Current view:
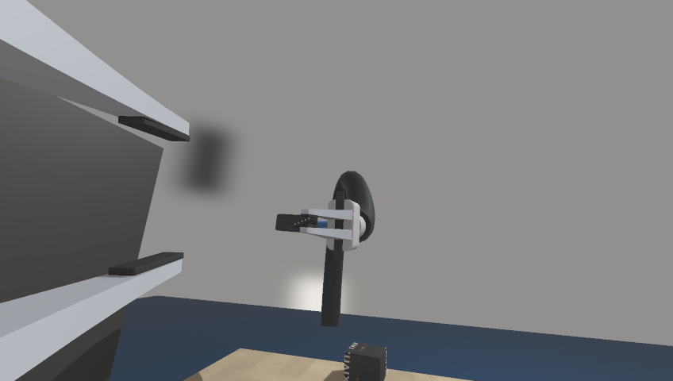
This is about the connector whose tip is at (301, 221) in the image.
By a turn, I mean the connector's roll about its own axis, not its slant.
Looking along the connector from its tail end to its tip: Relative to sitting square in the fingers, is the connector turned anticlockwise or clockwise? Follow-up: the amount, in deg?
25 degrees clockwise
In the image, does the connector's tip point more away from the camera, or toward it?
toward
